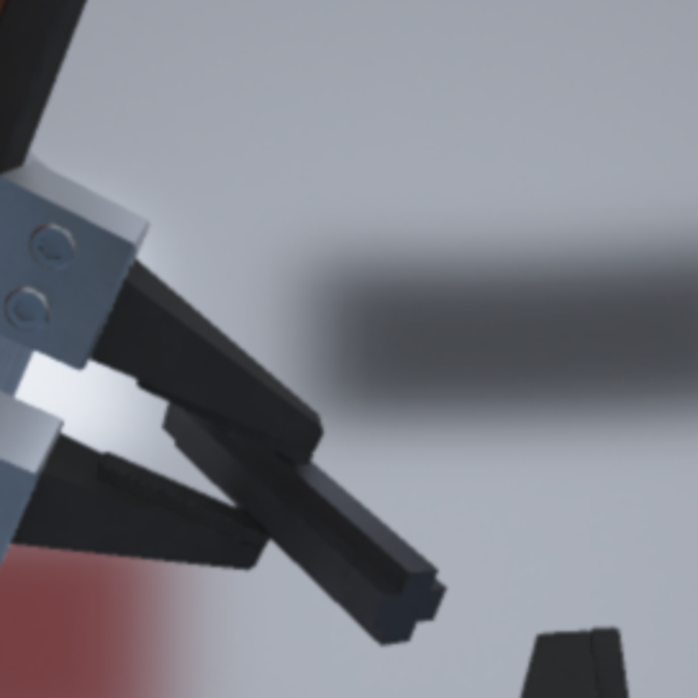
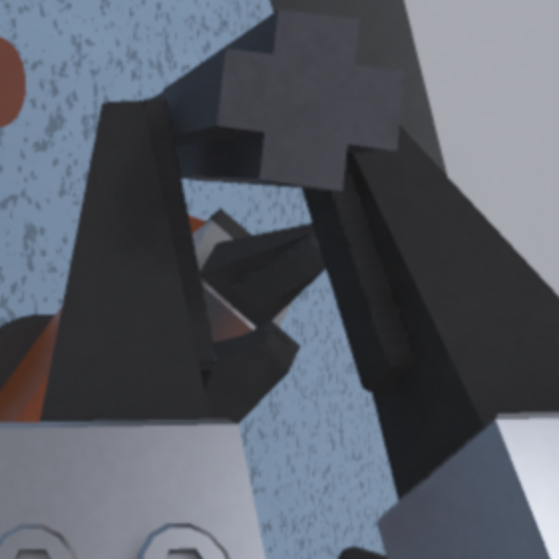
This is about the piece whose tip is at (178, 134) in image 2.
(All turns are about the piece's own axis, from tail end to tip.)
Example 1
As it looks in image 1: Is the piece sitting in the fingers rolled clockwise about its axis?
no
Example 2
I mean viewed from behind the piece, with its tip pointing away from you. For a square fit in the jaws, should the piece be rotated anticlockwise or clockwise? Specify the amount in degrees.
anticlockwise, 11.3 deg
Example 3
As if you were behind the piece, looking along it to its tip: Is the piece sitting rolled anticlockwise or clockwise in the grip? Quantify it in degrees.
clockwise, 11.3 deg
